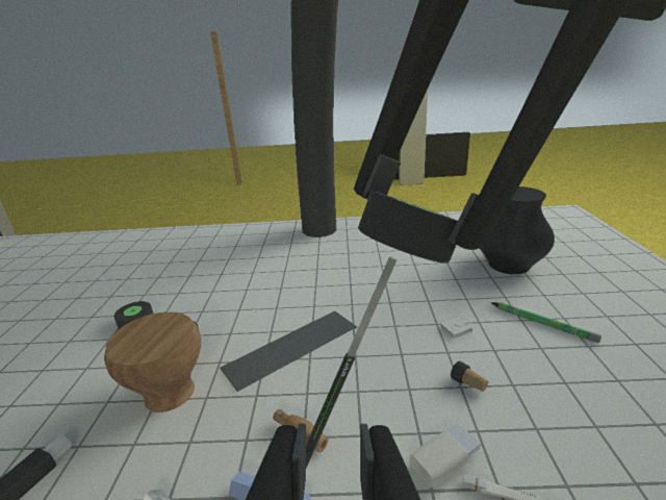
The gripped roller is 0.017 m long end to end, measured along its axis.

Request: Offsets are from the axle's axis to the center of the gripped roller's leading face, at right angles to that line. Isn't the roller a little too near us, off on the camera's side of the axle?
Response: Yes
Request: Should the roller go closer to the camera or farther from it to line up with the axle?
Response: Farther
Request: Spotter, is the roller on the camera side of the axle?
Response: Yes
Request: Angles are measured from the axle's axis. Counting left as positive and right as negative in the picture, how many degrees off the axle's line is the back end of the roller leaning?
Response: 3°
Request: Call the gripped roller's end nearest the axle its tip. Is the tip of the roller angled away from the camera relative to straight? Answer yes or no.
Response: no
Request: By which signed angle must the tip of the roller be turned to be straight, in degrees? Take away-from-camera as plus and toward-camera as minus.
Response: +3°
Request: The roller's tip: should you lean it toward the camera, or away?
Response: away
